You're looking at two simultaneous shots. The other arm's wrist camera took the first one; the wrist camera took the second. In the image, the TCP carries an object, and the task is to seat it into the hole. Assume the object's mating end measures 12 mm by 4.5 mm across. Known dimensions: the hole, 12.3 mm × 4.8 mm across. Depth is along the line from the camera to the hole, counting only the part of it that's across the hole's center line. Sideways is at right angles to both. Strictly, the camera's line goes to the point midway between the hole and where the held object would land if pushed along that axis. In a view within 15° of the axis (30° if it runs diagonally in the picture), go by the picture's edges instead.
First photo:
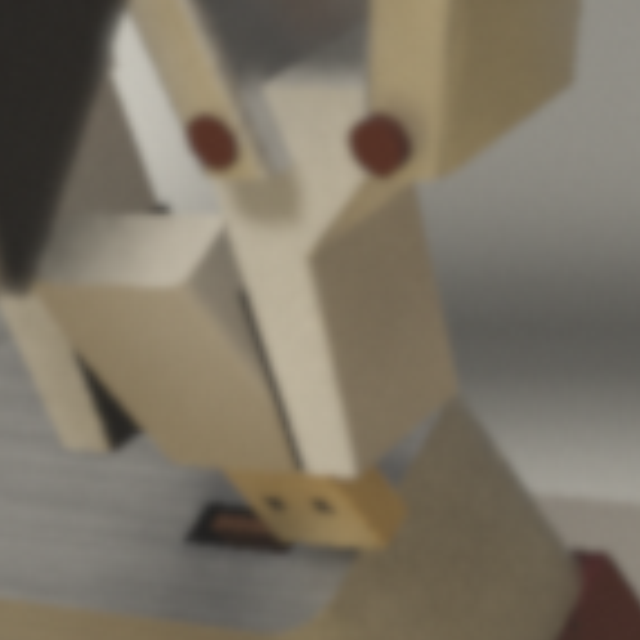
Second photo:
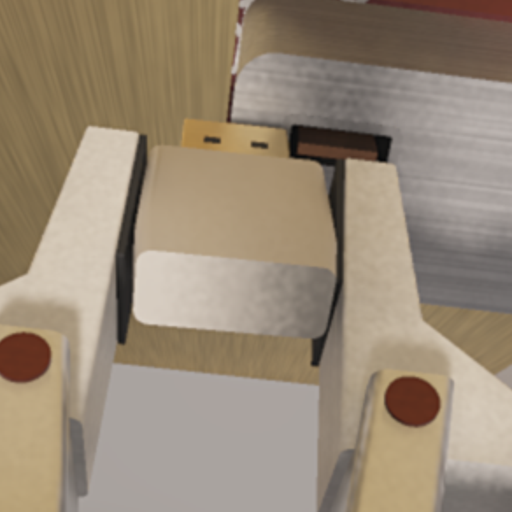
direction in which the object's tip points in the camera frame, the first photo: [0.34, 0.66, 0.67]
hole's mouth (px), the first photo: [247, 528]
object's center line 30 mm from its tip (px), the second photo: [233, 270]
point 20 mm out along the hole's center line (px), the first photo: [128, 382]
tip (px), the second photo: [233, 141]
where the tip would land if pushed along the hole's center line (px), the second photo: [234, 133]
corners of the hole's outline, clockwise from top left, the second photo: [291, 123], [393, 136], [385, 173], [285, 160]
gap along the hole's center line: 2.4 mm
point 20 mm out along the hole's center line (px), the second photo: [348, 222]
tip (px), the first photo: [345, 525]
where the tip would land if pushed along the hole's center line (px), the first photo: [358, 543]
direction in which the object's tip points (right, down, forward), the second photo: [-0.02, -0.57, 0.82]
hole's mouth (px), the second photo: [338, 148]

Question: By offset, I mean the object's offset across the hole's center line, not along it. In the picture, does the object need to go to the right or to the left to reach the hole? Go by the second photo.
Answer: It needs to go to the right.
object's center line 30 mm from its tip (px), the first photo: [154, 287]

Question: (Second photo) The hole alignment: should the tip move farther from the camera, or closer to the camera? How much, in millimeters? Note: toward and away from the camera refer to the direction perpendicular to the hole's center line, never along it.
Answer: farther, 2.2 mm

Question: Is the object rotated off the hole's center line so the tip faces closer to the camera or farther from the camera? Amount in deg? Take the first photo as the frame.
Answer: closer, 3°

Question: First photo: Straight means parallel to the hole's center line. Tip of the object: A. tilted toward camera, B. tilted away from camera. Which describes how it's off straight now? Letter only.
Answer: A
